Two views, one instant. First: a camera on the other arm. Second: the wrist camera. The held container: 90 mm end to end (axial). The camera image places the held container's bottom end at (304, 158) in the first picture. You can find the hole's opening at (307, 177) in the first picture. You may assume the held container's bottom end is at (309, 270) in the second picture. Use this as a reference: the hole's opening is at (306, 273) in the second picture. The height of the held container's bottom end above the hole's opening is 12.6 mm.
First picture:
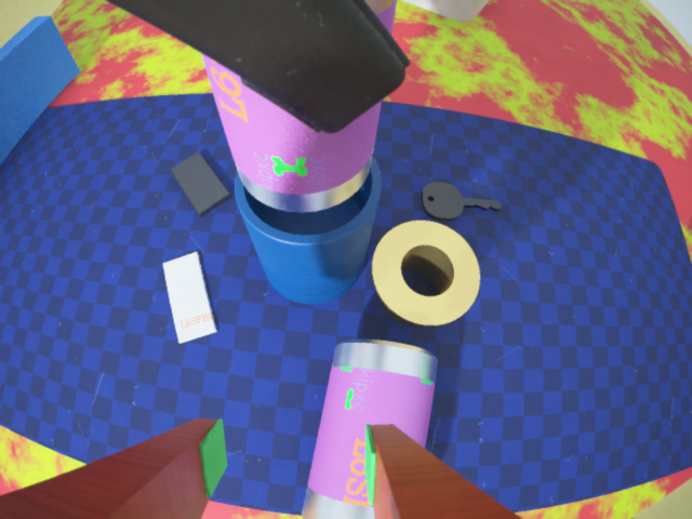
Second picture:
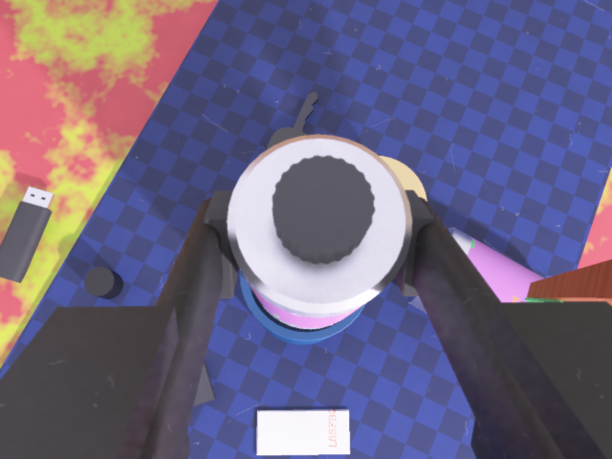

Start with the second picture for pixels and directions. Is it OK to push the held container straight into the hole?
Yes. It's lined up and straight, so guide it straight in.
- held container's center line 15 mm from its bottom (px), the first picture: (301, 127)
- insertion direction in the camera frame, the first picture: [-0.02, 0.39, 0.92]
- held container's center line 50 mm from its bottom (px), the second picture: (315, 243)
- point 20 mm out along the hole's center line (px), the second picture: (307, 264)
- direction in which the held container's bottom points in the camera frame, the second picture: [-0.03, 0.24, 0.97]
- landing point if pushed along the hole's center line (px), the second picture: (308, 275)
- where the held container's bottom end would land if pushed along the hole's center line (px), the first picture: (305, 180)
